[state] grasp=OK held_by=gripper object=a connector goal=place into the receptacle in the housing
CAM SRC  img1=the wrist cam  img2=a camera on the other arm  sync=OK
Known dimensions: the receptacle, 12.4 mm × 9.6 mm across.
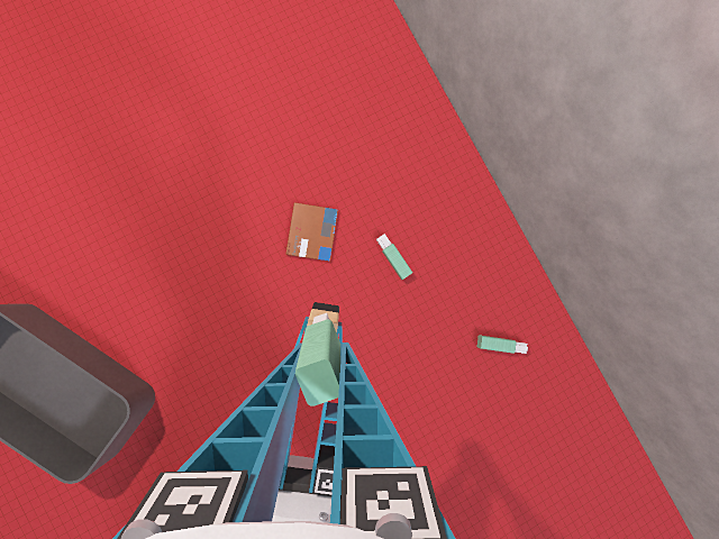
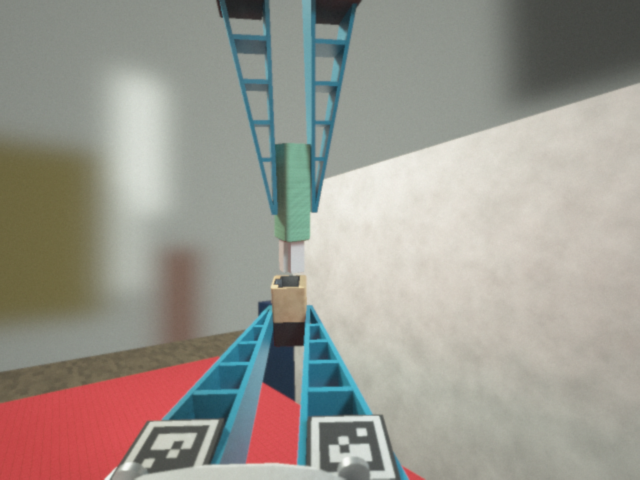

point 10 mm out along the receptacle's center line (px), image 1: [319, 344]
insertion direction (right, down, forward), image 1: [-0.02, -0.22, 0.97]
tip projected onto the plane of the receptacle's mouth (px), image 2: [292, 275]
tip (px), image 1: [324, 325]

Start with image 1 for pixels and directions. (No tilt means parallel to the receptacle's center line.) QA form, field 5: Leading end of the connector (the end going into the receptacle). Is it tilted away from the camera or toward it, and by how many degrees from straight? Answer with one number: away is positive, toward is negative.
1.9°

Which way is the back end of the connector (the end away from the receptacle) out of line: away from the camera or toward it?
Toward it
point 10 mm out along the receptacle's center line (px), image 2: [288, 260]
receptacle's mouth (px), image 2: [289, 281]
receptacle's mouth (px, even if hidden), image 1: [320, 336]

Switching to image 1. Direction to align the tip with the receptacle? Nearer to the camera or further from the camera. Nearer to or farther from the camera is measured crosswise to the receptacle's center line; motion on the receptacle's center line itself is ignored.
further

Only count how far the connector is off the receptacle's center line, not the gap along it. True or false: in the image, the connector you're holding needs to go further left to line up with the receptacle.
True

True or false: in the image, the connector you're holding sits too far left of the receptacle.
False
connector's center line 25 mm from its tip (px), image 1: [322, 345]
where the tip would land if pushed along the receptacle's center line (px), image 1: [325, 323]
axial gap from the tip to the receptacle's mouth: 0.30 cm

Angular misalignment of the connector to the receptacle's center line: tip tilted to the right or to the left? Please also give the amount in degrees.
left, 1.4°

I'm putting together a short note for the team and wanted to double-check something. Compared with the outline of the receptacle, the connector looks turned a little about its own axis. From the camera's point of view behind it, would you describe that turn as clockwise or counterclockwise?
Counterclockwise
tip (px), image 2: [292, 269]
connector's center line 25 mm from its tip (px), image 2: [292, 216]
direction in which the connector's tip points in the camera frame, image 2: [-0.01, 0.98, 0.22]
